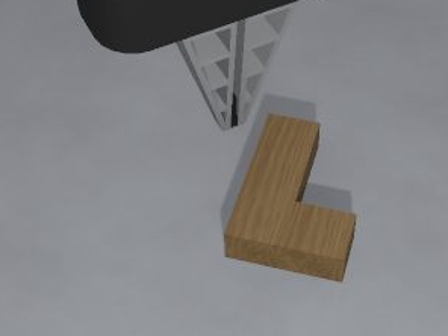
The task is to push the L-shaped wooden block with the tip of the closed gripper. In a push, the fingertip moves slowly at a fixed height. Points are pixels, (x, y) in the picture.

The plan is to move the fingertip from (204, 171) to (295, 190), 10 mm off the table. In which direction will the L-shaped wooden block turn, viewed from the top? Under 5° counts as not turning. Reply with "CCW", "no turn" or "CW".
CW
